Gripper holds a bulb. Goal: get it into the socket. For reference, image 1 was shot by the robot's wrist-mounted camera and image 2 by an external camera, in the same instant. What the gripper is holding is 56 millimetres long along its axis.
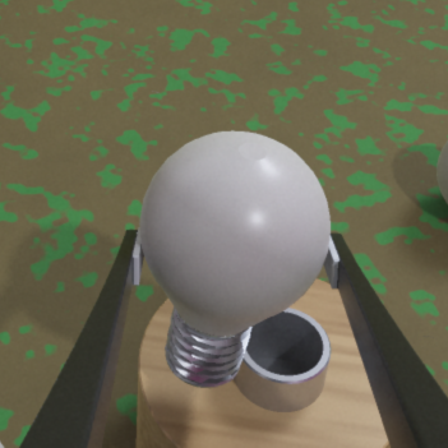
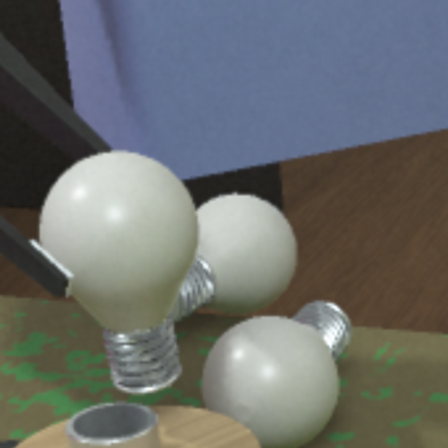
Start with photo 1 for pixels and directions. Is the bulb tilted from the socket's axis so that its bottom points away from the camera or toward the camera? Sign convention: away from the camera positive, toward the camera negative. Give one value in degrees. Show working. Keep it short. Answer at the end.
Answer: If it were straight, the bulb would be seen about 38° from end-on
It's seen about 41° from end-on
Its top leans 41 - 38 = 3° away from the camera, so its bottom points toward the camera
Final answer: -3

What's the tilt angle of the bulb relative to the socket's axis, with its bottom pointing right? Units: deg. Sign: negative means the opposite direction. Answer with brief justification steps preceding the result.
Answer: Bottom at (202, 357)
50 mm back along its center line: (246, 178)
If it were straight, that would be at (219, 181)
The difference has a component of 25.3 px right
At about 5.5 px/mm, that's 25.3 / 5.5 = 4.6 mm
Its top leans asin(4.6 / 50) = 5° that way, so its bottom points left
Final answer: -5

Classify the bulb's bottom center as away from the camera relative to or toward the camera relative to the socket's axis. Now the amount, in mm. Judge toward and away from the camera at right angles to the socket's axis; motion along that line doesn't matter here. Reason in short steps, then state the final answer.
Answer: Photo 1: bottom at (202, 357), socket at (283, 342)
Photo 2: bottom at (147, 376), socket at (111, 421)
Let g be the gap along the axis, d the offset away from photo 1's camera, and s the offset to the right in photo 1
s ≈ -17.1 mm
In photo 1 it looks -6.8 mm out along the axis: 0.64 g + 0.77 d + 0.05 s = -6.8
In photo 2 it looks 9.4 mm out along the axis: 0.91 g - 0.37 d - 0.21 s = 9.4
Solving: g = 2.4 mm, d = -9.7 mm
Final answer: toward, 9.7 mm
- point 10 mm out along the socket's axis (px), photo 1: (289, 312)
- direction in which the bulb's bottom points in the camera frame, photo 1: [-0.15, 0.82, 0.55]
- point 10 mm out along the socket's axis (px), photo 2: (105, 382)
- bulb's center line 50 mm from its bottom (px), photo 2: (110, 185)
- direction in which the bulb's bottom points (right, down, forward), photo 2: [0.13, 0.84, 0.53]
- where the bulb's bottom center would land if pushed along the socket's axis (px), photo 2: (148, 386)
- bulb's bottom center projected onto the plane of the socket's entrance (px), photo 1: (201, 365)
